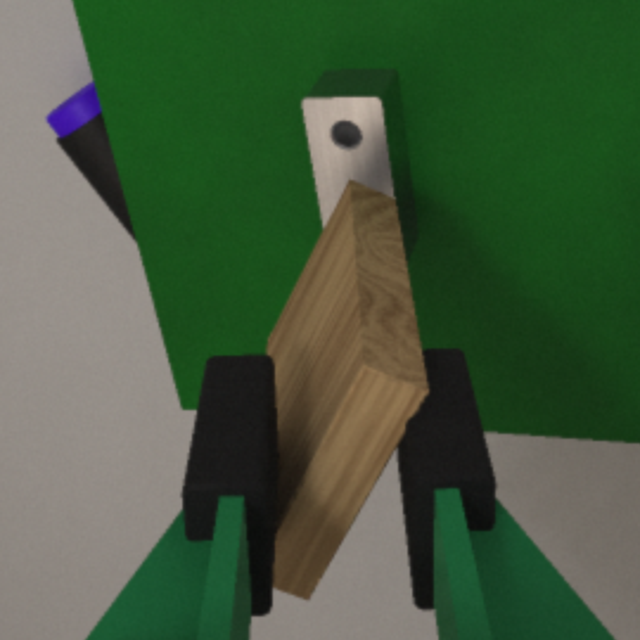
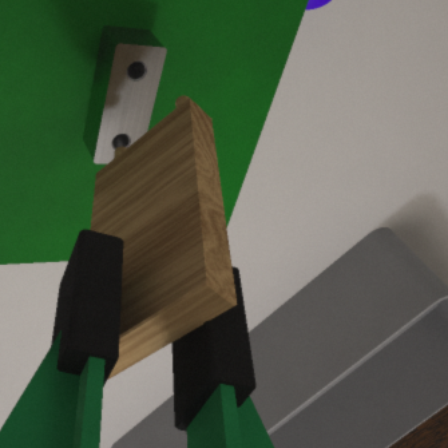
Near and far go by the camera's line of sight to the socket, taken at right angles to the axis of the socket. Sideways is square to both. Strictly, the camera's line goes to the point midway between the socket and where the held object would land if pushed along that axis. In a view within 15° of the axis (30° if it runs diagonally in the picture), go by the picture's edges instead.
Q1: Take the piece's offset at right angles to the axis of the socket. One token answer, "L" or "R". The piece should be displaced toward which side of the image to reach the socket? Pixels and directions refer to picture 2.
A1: L
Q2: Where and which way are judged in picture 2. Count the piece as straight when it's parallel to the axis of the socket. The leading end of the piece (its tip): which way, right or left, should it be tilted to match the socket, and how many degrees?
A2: Left, 18°
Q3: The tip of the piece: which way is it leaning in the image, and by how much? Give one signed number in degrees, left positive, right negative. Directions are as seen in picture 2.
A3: -18°
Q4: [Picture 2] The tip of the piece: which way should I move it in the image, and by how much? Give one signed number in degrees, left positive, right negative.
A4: 18°
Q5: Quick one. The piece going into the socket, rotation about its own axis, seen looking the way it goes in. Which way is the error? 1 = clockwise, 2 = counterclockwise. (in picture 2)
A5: 1
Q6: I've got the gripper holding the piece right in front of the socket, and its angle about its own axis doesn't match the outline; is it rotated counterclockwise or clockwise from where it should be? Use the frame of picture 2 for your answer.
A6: It's rotated 32° clockwise from where it should be.
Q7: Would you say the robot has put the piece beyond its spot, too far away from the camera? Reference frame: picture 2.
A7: No
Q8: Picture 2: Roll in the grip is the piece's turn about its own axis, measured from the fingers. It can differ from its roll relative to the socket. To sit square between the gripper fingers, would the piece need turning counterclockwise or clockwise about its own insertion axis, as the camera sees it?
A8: Counterclockwise
